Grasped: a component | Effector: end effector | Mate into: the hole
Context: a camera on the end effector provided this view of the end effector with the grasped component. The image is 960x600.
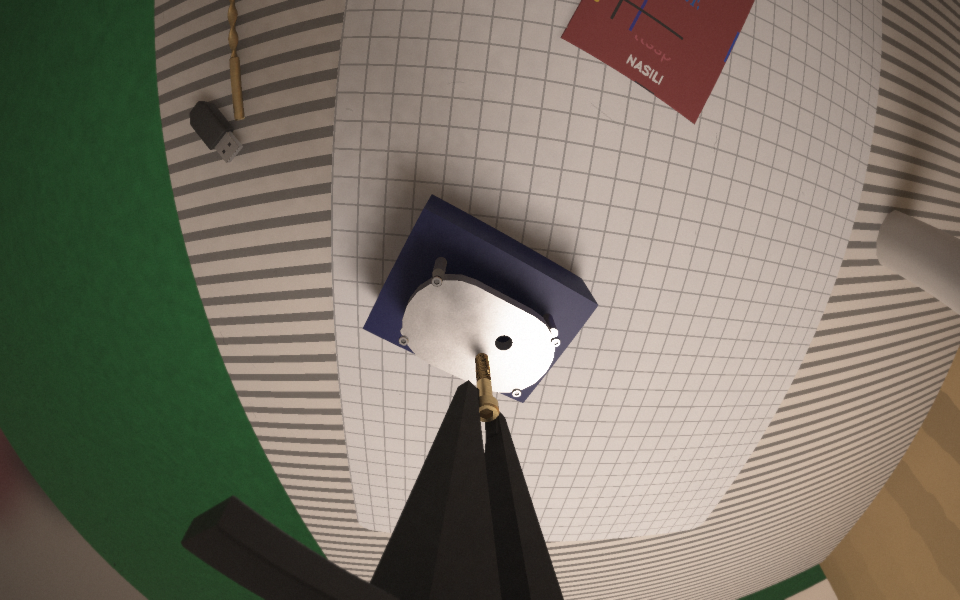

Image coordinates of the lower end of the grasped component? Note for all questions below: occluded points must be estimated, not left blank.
(481, 358)
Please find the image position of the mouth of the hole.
(503, 342)
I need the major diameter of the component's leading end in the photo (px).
14 px
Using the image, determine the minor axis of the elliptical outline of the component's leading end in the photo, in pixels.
11 px
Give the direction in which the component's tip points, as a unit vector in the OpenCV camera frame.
[-0.04, -0.44, 0.90]
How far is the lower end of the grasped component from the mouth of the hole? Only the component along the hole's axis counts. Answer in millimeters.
0.3 mm
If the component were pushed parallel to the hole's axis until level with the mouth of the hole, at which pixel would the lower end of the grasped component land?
(481, 358)
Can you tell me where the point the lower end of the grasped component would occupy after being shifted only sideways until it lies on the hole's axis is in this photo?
(503, 343)
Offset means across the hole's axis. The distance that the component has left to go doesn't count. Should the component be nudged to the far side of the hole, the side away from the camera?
No
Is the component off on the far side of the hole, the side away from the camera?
Yes
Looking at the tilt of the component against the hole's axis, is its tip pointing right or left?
Left
